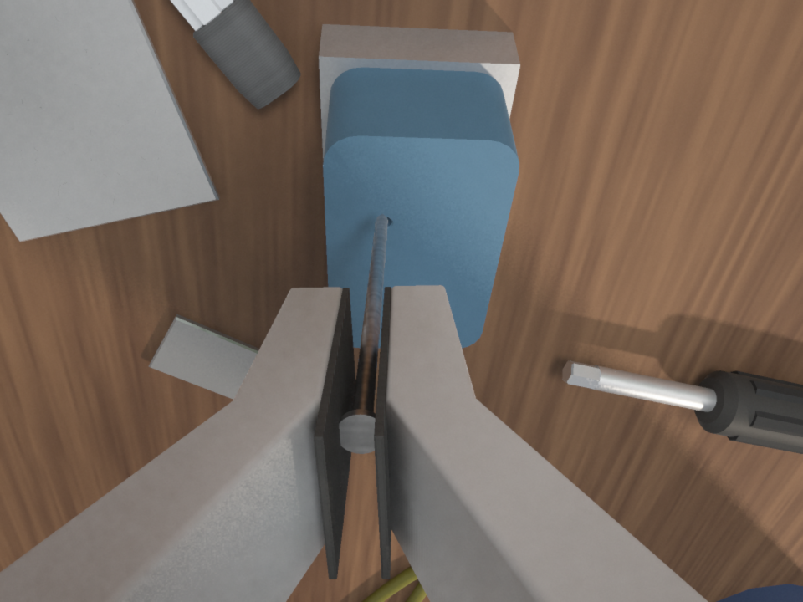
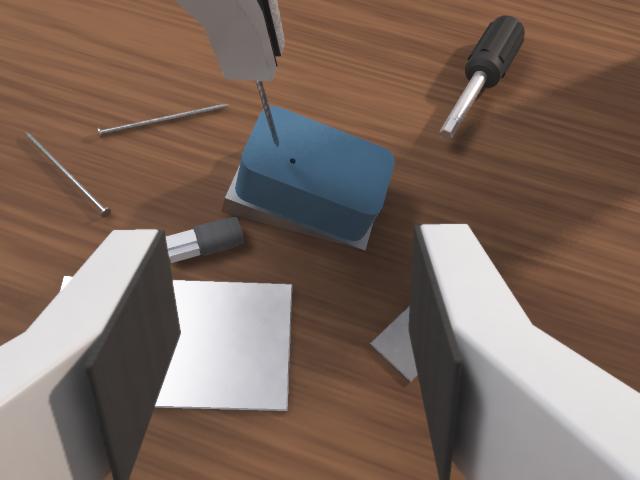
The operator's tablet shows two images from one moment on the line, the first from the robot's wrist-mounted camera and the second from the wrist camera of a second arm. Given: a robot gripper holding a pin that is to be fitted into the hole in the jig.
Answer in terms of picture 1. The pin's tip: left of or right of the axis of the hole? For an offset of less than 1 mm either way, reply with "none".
none
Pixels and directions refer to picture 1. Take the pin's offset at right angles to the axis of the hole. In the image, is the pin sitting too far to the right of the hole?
No
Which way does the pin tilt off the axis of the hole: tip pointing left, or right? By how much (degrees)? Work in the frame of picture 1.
2° right
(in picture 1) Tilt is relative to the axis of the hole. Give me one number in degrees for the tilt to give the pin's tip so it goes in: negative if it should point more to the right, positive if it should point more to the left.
+2°
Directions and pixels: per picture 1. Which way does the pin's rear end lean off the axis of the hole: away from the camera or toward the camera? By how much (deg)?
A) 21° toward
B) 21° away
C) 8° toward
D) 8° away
A
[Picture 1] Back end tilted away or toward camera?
toward
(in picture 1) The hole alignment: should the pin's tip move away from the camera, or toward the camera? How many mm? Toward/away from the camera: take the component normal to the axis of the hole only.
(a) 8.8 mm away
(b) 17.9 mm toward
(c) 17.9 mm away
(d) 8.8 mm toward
a
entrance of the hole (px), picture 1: [385, 223]
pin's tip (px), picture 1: [382, 214]
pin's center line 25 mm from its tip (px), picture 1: [377, 261]
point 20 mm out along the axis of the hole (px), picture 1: [385, 285]
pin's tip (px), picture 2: [278, 147]
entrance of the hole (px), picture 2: [293, 160]
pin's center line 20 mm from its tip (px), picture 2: [269, 118]
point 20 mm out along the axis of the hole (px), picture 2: [301, 135]
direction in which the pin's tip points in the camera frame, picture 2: [0.13, 0.51, 0.85]
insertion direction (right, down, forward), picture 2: [-0.23, 0.46, 0.86]
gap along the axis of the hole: 7.1 mm
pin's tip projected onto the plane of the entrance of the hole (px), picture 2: [275, 155]
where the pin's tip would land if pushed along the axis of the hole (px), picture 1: [382, 193]
